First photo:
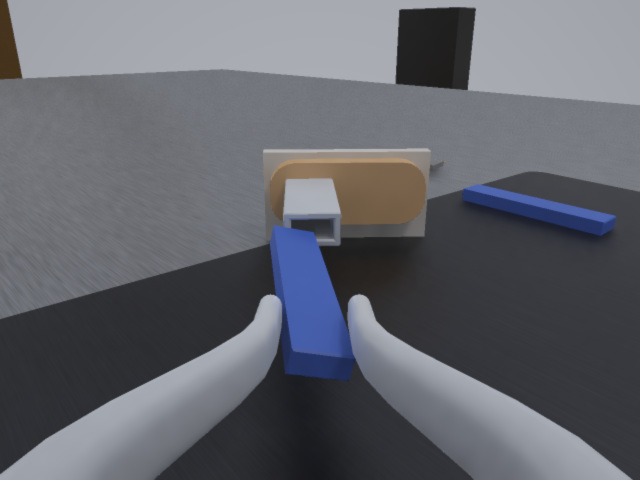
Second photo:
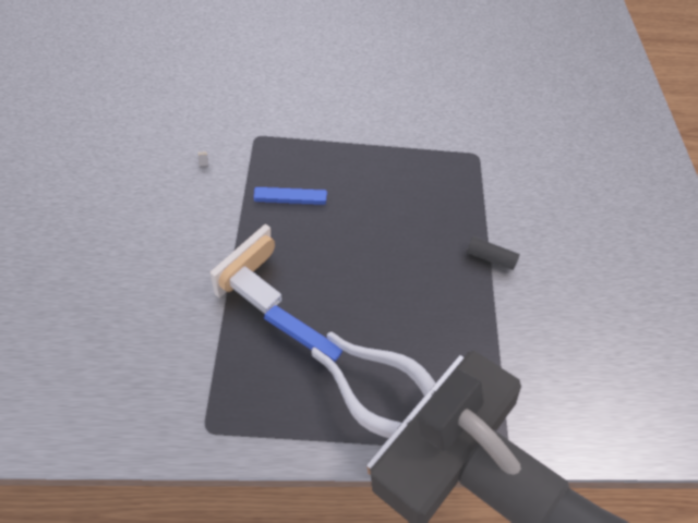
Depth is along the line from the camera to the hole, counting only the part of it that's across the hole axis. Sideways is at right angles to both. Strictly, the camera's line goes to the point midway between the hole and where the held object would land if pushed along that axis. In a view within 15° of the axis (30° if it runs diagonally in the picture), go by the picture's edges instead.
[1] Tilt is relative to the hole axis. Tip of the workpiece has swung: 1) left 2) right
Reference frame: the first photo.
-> 1
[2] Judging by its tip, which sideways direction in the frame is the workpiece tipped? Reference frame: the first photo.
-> Left
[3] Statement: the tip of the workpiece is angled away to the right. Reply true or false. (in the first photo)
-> false
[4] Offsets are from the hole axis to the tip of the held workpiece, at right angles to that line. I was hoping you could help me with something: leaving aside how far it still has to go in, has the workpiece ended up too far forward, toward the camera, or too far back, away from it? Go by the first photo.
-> back
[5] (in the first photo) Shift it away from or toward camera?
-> Toward
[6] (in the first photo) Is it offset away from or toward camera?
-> Away
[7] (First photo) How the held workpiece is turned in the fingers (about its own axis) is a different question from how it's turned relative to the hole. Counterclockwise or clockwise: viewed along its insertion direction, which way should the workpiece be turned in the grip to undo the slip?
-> It should be turned counterclockwise in the grip.
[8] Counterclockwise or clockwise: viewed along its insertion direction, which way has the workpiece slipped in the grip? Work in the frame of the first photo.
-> It has slipped clockwise in the grip.
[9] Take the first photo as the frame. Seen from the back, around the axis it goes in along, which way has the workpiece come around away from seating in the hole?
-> Clockwise
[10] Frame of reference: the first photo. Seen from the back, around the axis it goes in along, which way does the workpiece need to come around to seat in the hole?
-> Counterclockwise
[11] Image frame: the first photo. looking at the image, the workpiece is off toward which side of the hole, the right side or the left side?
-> the left side
